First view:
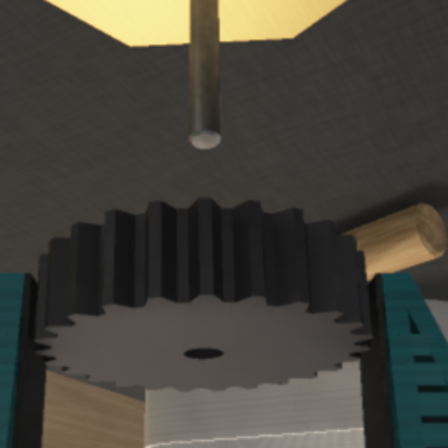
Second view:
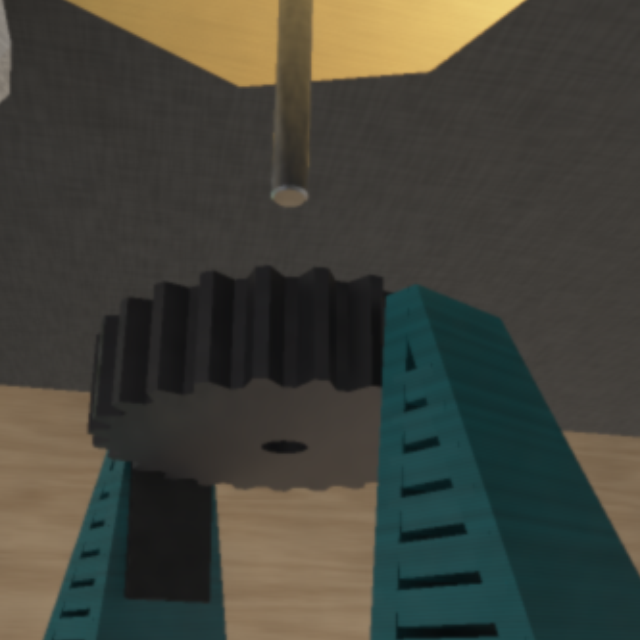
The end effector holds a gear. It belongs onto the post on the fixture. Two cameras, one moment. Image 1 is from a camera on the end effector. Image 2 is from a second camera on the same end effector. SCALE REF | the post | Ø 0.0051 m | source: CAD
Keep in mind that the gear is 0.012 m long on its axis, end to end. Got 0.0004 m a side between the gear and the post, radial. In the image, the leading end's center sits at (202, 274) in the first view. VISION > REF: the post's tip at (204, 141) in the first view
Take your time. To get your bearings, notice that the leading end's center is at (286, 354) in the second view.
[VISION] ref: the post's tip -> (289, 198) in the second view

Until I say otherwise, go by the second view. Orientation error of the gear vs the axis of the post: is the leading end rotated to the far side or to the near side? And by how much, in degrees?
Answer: 0.4 degrees to the far side

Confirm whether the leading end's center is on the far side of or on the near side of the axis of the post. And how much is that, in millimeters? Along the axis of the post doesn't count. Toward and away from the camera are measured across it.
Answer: 1 mm to the far side

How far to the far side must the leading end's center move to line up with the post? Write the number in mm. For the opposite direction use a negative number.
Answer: -1
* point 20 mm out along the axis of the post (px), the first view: (205, 257)
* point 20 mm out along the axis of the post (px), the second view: (284, 334)
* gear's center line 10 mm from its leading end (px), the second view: (284, 429)
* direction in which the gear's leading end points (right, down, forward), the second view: [0.02, -0.94, 0.33]
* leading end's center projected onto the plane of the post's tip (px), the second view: (291, 202)
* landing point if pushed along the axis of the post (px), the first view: (201, 144)

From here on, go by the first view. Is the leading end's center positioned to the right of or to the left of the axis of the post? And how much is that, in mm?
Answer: 1 mm left
